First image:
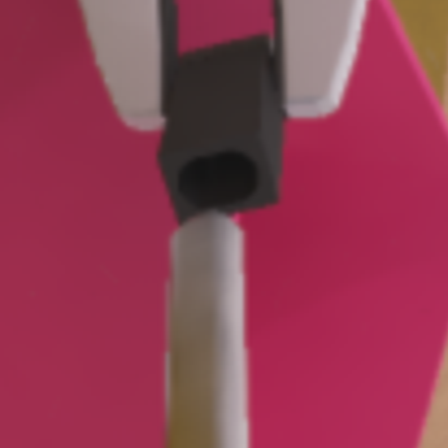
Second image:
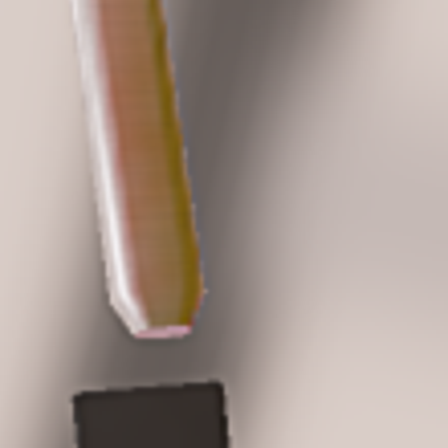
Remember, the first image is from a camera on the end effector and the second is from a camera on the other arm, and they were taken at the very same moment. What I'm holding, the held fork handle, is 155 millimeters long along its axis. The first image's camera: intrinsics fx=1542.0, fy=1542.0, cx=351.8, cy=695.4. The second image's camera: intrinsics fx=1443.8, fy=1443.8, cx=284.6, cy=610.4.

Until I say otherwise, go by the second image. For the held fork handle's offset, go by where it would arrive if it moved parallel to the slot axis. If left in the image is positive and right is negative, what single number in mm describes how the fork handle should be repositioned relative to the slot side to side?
+2 mm
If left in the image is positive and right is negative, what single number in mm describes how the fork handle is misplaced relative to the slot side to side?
-2 mm
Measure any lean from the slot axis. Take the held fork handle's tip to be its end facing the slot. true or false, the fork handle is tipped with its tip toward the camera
true
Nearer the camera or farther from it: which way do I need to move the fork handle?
Nearer the camera.
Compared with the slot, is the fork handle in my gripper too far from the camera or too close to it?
It's too far from the camera.
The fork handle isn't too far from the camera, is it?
Yes, it is.
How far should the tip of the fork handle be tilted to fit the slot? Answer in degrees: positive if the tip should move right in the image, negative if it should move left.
-2°
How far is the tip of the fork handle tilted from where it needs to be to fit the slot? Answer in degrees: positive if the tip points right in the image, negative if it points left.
+2°
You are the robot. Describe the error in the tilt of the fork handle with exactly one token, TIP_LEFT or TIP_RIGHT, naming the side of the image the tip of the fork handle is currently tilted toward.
TIP_RIGHT
